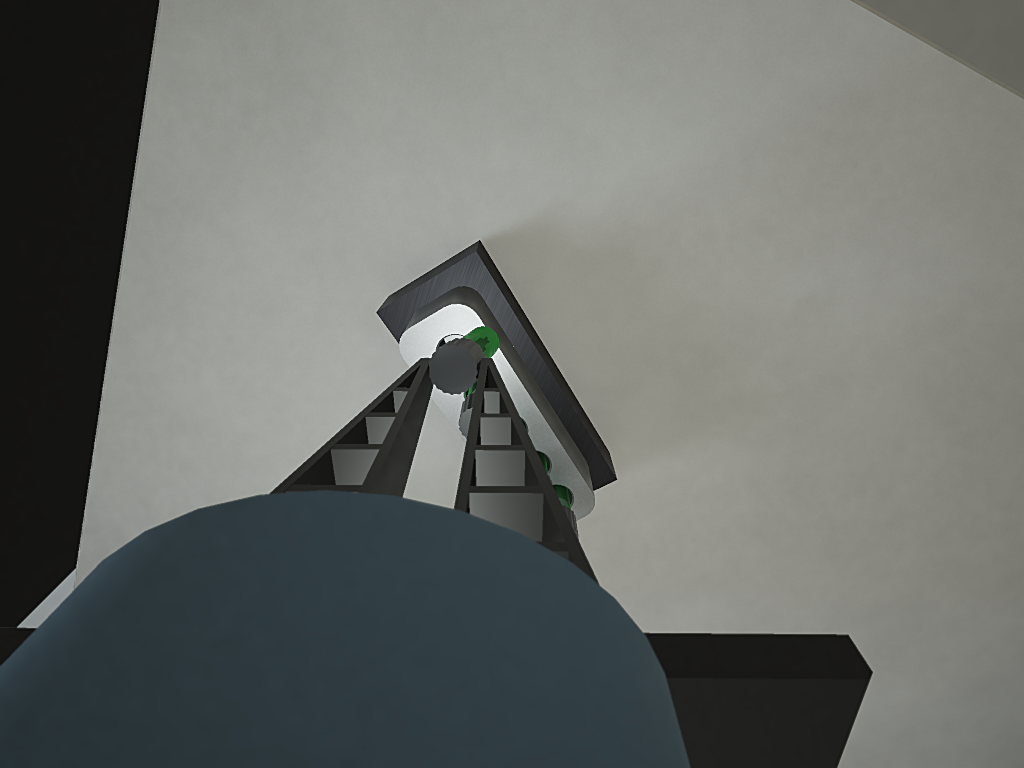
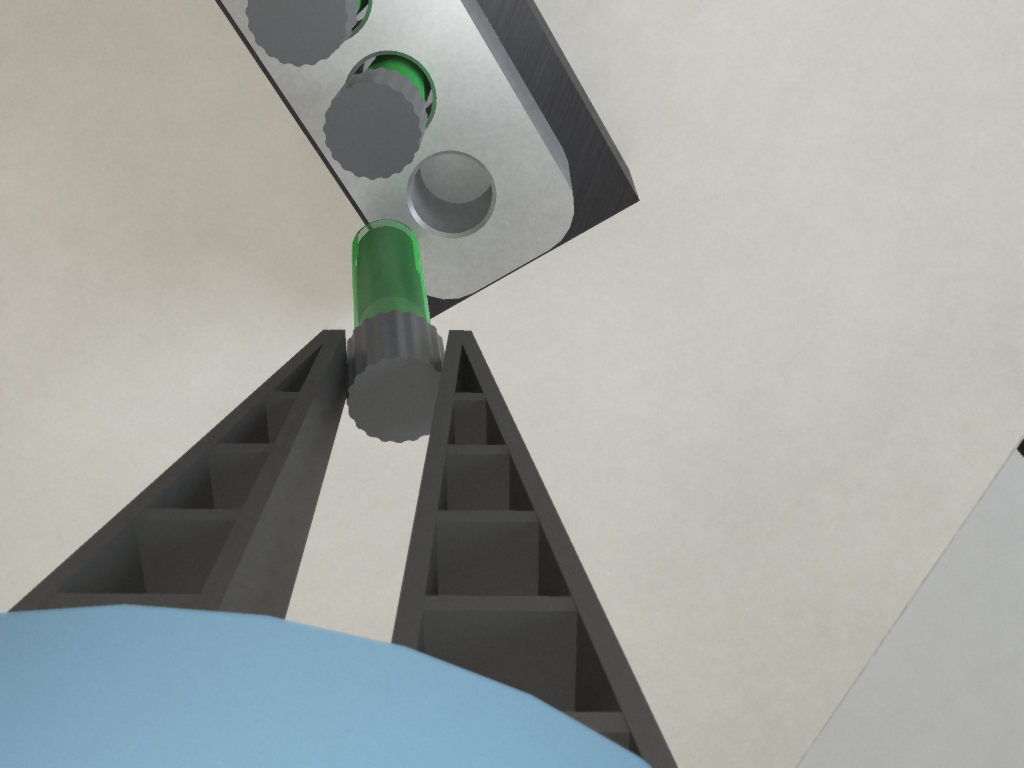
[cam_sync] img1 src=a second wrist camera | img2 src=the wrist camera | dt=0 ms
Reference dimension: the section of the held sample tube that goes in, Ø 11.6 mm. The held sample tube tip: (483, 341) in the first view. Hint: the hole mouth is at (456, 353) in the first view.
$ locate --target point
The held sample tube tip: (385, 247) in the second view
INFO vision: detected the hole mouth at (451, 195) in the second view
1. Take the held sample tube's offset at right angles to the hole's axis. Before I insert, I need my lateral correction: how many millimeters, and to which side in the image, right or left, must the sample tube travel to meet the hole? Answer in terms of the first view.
9 mm, left

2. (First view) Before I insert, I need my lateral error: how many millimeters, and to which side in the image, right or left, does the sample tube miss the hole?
9 mm, right
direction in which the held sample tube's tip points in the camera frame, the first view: [0.15, -0.25, 0.96]
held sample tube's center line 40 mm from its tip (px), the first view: (457, 365)
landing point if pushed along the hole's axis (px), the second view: (389, 235)

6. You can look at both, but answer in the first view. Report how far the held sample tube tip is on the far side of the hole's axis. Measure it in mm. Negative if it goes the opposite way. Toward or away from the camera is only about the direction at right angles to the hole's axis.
-10

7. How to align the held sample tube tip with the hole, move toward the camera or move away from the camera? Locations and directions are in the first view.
away

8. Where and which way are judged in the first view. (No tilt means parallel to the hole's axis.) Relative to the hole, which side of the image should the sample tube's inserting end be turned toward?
Left

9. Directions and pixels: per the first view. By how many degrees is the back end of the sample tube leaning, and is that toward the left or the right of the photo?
10°, toward the left.

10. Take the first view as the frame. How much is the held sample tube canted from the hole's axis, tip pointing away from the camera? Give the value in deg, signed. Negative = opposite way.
8

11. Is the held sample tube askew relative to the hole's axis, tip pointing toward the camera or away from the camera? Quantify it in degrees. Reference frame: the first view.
away, 8 deg
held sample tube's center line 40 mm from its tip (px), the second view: (397, 377)
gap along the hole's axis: 7 mm
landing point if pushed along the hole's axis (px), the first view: (484, 335)
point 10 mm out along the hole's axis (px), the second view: (448, 211)
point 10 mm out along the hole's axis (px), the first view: (453, 363)
